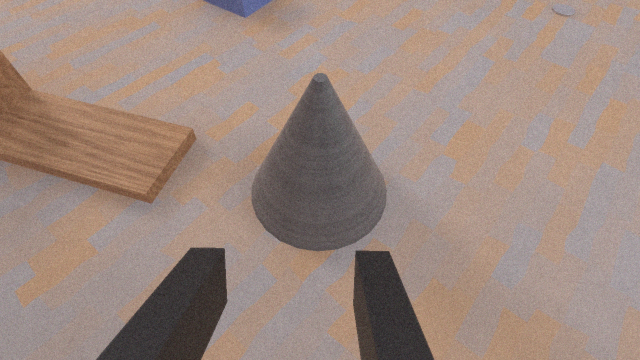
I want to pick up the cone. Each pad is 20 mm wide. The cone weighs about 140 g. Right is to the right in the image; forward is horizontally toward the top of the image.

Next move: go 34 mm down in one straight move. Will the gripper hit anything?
No
